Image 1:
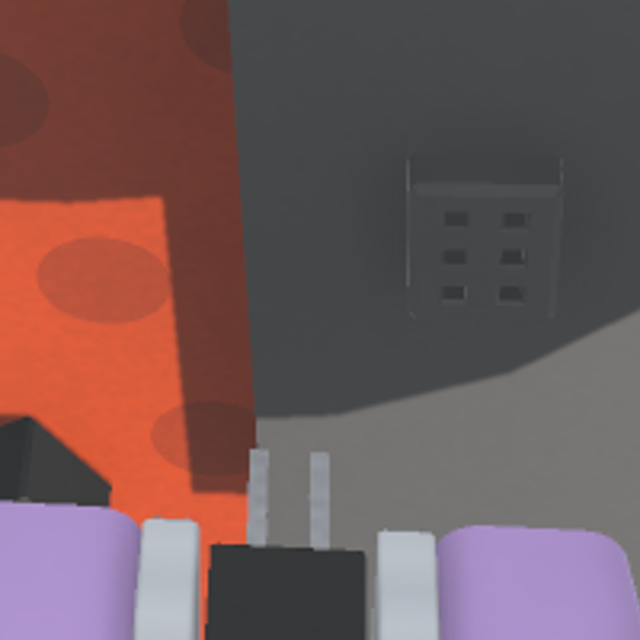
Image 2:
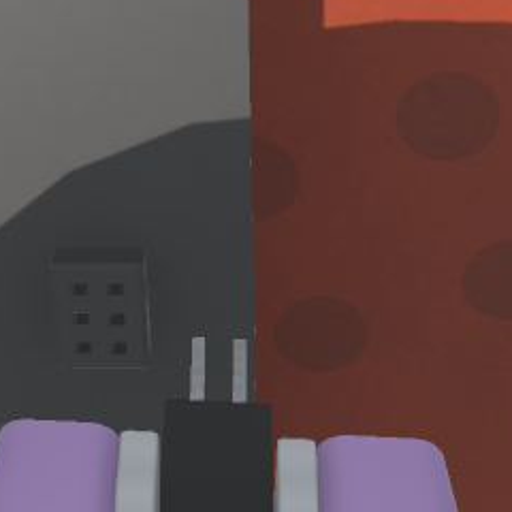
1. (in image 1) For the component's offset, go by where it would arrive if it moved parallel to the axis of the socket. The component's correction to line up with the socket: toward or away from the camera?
Toward

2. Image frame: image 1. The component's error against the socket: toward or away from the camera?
Away

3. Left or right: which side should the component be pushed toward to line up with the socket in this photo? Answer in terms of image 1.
right

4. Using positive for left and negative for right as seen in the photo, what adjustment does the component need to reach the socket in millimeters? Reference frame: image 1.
-8.6 mm

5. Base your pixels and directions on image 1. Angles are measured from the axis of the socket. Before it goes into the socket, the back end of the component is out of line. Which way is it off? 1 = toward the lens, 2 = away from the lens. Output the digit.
1

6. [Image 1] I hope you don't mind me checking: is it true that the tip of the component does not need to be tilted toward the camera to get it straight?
No

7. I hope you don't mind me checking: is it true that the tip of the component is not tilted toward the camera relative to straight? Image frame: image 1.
Yes
